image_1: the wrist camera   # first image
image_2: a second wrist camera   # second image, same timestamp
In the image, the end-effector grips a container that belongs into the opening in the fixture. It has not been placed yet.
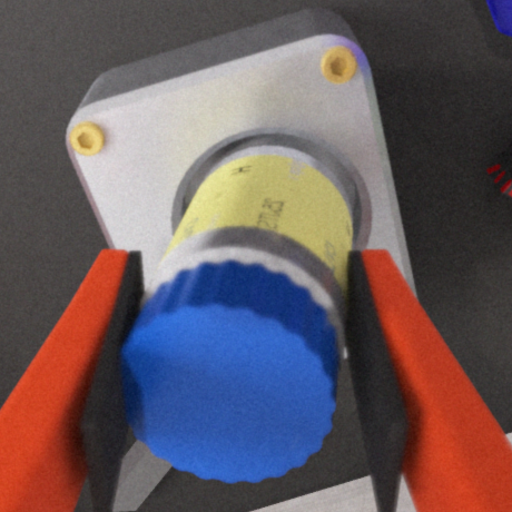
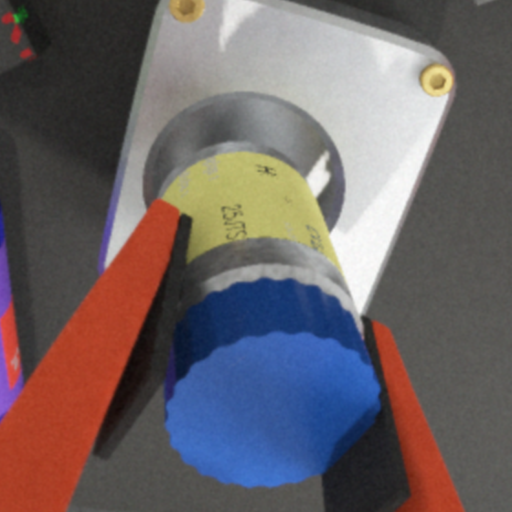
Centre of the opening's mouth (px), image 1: [271, 224]
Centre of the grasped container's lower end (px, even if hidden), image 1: [273, 218]
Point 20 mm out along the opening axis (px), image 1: [274, 273]
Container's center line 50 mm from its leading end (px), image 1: [232, 366]
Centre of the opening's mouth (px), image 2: [243, 190]
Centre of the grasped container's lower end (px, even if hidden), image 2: [234, 209]
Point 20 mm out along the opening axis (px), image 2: [242, 233]
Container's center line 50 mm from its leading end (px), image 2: [267, 379]
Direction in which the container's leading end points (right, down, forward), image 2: [-0.12, -0.60, 0.79]
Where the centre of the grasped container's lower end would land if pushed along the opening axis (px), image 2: [234, 201]
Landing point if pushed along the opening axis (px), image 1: [272, 210]
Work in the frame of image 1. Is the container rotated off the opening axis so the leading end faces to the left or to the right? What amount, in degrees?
Right, 8 degrees
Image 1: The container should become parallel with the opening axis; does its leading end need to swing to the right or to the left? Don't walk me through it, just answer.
Left
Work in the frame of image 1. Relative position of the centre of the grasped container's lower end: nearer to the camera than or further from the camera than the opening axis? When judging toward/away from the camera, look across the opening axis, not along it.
Nearer
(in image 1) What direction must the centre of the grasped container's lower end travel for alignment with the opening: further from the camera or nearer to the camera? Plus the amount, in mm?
Further, 3 mm
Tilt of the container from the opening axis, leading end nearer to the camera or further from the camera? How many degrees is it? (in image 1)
Further, 1 degree
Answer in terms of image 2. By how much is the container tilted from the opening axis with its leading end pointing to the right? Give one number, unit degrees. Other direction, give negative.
-7
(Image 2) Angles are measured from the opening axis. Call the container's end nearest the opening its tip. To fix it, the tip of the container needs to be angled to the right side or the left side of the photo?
It needs to be angled to the right side.
